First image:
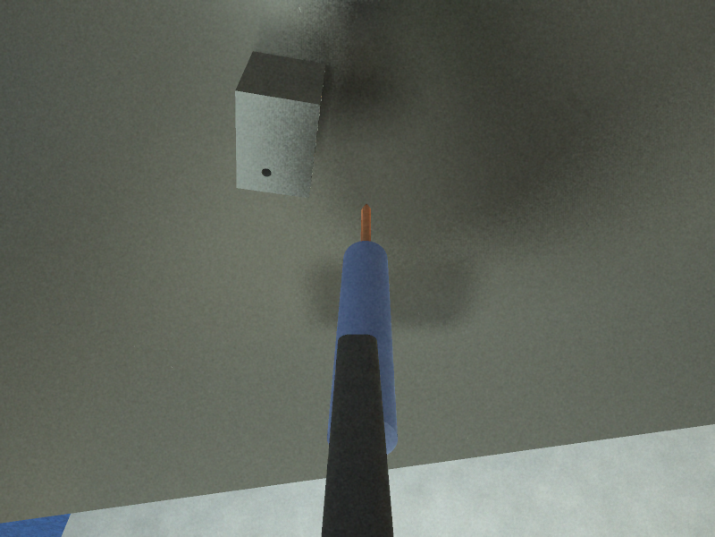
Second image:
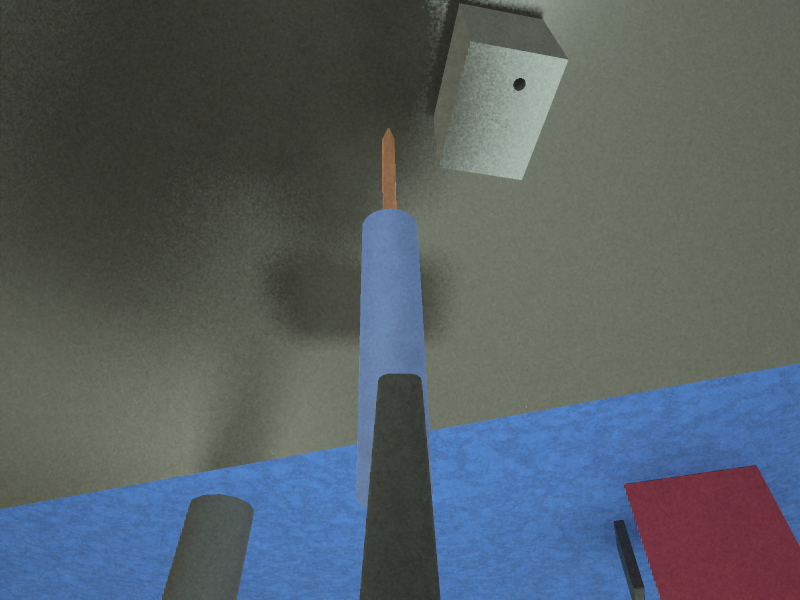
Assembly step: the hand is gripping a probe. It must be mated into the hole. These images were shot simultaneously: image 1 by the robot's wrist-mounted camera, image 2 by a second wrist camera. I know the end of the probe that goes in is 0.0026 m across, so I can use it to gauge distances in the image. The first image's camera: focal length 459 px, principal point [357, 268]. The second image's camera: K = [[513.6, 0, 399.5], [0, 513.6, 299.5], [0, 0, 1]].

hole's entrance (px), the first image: [266, 172]
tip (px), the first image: [366, 204]
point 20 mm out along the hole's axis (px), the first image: [256, 210]
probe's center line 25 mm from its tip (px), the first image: [365, 249]
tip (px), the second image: [388, 128]
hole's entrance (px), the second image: [519, 84]
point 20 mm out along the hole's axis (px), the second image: [534, 121]
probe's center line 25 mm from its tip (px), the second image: [389, 210]
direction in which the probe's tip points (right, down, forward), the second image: [-0.02, -0.82, 0.57]
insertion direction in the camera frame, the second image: [0.00, -0.70, 0.71]
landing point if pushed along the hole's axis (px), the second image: [389, 92]
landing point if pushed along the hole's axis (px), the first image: [365, 167]
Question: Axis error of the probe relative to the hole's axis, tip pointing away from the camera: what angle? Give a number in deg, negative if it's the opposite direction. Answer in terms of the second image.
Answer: -11
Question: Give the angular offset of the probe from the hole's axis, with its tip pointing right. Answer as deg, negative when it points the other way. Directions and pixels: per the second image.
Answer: 1
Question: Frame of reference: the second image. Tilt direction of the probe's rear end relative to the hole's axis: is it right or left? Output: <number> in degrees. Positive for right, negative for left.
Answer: -1
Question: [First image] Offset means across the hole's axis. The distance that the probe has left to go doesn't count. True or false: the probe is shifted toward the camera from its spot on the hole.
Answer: True
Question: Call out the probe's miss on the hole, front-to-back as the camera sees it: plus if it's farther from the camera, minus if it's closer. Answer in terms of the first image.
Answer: -7 mm
